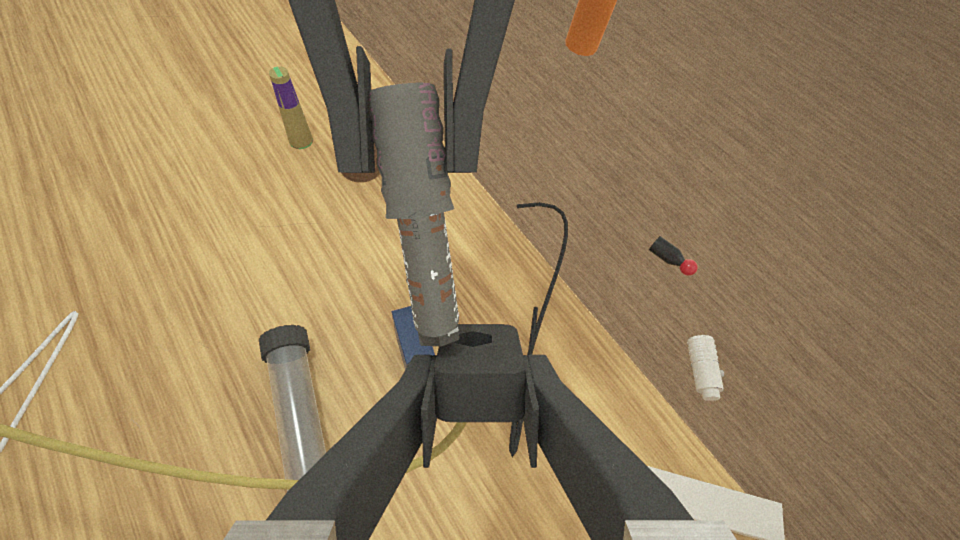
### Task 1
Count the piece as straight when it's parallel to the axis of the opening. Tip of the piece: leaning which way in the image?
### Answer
Right
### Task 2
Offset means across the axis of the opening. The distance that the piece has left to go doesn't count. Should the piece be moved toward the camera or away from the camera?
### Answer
away from the camera
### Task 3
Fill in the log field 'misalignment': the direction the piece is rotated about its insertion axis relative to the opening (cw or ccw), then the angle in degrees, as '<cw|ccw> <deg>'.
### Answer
ccw 7
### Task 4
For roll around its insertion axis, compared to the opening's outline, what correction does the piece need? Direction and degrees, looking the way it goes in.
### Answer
Clockwise 7°
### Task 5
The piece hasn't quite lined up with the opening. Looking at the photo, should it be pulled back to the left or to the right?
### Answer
It should be pulled back to the right.
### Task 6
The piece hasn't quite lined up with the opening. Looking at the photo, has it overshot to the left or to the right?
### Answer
It has overshot to the left.
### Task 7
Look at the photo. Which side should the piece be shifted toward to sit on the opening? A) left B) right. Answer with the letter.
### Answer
B
